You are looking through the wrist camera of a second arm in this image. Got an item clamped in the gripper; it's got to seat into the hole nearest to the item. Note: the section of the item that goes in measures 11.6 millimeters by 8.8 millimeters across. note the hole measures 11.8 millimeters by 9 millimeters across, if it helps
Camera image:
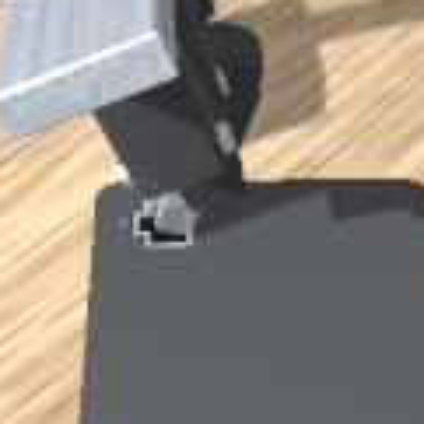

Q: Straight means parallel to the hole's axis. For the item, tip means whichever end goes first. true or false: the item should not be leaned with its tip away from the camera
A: true
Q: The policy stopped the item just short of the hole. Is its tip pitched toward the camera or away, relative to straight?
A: Its tip is pitched away from the camera.
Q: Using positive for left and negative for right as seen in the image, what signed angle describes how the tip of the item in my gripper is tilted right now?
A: 15°
